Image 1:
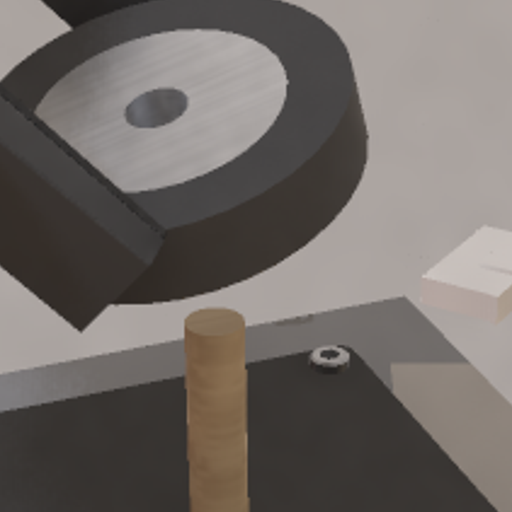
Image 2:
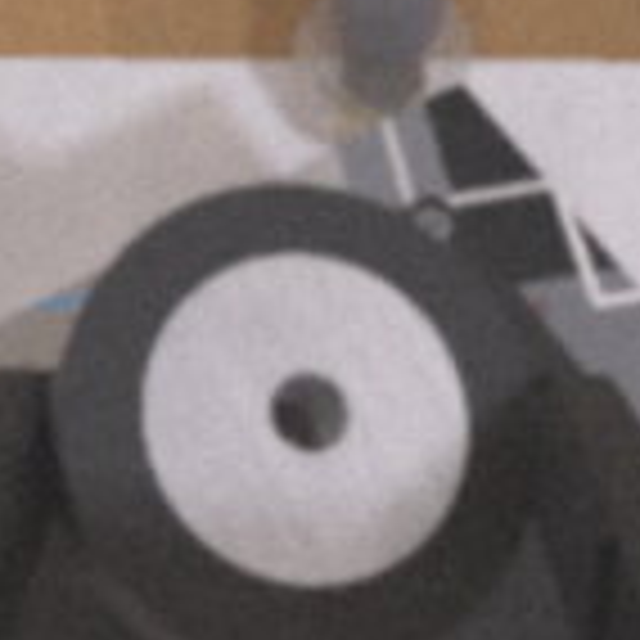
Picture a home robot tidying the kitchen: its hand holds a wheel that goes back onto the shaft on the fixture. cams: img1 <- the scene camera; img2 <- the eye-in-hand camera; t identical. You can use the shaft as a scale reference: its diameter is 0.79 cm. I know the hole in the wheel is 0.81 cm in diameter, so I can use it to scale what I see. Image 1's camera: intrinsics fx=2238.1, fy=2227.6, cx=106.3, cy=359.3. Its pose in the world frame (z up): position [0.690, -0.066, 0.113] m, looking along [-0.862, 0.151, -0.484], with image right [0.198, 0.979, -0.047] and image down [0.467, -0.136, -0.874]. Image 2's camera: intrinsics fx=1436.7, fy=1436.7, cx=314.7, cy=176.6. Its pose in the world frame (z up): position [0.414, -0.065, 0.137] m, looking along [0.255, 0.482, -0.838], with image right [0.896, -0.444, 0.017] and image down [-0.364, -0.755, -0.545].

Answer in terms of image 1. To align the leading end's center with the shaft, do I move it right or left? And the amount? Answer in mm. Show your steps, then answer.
Leading end at (177, 179), shaft at (214, 321)
Gap along the axis ≈ 20.0 mm
Pushed straight on, it lands at (182, 319)
Its miss has a component of 31.8 px left
Scale that way ≈ 7.72 px/mm
Offset = 31.8 / 7.72 = 4.1 mm
=> right, 4.1 mm
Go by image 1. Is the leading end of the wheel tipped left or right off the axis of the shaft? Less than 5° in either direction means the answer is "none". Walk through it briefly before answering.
Leading end at (177, 179)
10 mm back along its center line: (158, 116)
If it were straight, that would be at (175, 105)
The difference has a component of 16.4 px left
At about 8.13 px/mm, that's 16.4 / 8.13 = 2.0 mm
Its top leans asin(2.0 / 10) = 12° that way, so its leading end points right
=> right
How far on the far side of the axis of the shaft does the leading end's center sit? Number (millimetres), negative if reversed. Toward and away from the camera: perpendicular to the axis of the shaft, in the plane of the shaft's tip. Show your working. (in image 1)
Image 1: leading end at (177, 179), shaft at (214, 321)
Image 2: leading end at (280, 440), shaft at (281, 472)
Let g be the gap along the axis, d the offset away from image 1's camera, and s the offset to the right in image 1
s ≈ -4.1 mm
In image 1 it looks 18.1 mm out along the axis: 0.88 g + 0.47 d = 18.1
In image 2 it looks -0.1 mm across the axis (right is positive): -0.98 d - 0.22 s = -0.1
Solving: g = 20.0 mm, d = 1.0 mm
=> 1.0
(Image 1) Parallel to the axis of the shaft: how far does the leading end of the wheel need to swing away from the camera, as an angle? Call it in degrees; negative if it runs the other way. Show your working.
If it were straight, the wheel would be seen about 66° from end-on
It's seen about 54° from end-on
Its top leans 66 - 54 = 12° towards the camera, so its leading end points away from the camera
=> -12
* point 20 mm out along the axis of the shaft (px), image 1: (210, 181)
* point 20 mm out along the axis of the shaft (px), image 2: (280, 402)
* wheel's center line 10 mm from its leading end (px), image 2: (306, 415)
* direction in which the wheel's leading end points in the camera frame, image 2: [-0.27, 0.40, 0.88]
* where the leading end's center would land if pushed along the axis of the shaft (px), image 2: (280, 507)
